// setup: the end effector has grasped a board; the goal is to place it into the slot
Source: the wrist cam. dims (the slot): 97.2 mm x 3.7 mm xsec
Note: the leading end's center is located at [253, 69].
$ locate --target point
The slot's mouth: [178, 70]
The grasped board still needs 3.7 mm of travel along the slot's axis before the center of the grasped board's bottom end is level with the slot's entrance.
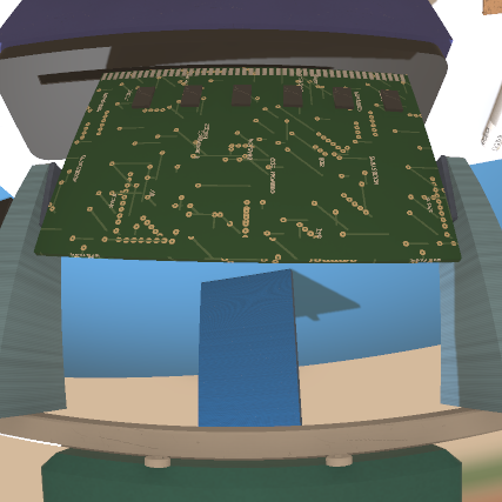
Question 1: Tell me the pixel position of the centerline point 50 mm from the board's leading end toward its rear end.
[244, 203]
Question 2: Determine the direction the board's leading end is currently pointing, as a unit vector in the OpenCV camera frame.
[0.00, -0.83, 0.56]
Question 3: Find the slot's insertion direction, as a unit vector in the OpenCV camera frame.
[-0.04, -0.84, 0.54]
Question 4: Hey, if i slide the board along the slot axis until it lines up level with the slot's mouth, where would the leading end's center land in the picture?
[253, 62]
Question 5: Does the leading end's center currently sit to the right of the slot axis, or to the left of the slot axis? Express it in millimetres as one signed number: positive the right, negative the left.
22.8
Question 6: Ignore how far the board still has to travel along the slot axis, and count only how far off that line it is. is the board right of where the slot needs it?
yes
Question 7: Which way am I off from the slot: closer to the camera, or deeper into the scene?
Closer to the camera.
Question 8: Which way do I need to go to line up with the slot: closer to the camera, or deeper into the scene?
Deeper into the scene.
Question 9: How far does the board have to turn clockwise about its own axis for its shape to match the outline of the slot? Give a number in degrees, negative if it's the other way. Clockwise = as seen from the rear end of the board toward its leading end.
2
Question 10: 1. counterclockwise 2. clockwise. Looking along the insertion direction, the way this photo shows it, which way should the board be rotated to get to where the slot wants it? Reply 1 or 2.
2
